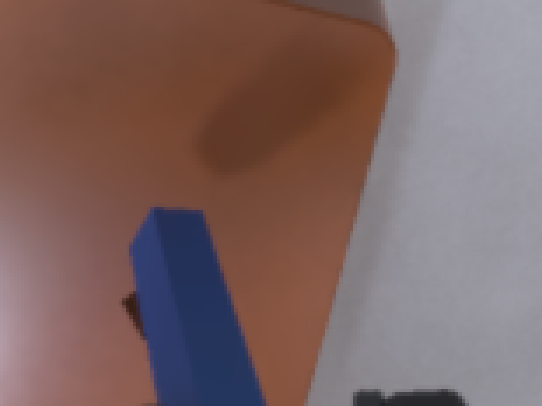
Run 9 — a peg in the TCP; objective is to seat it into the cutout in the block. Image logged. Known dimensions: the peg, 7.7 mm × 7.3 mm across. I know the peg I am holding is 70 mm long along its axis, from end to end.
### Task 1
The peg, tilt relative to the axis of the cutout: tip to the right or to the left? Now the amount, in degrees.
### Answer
12.4° left
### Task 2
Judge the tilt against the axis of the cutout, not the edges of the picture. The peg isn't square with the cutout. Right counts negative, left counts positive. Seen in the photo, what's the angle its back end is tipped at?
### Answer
-12.4°
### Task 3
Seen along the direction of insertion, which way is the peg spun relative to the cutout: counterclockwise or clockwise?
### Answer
It's spun counterclockwise.
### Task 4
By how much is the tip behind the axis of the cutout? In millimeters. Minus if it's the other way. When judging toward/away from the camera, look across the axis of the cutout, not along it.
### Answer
-13
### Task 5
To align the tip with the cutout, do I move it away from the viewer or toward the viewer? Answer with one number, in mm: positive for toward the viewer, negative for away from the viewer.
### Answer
-13
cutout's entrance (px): (162, 308)
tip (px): (171, 238)
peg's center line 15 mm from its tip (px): (191, 312)
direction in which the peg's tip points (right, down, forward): [-0.41, -0.36, 0.84]
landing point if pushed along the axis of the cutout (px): (182, 199)
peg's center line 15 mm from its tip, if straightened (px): (152, 310)
